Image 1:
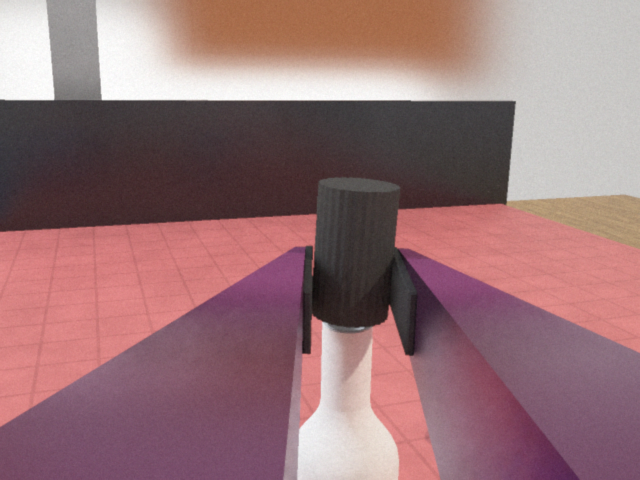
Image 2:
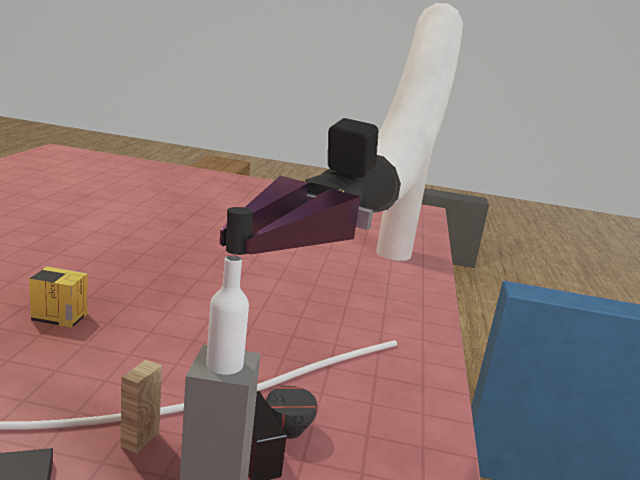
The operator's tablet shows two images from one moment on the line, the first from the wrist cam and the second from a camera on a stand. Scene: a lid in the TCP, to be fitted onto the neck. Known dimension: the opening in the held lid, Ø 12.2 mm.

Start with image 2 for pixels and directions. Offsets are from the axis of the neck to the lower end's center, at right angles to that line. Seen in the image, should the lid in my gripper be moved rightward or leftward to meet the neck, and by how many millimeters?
Leftward, 3 mm
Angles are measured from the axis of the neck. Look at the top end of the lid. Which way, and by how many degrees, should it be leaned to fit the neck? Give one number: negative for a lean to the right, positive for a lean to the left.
-2°
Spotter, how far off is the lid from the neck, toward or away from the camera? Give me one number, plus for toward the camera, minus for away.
-4 mm
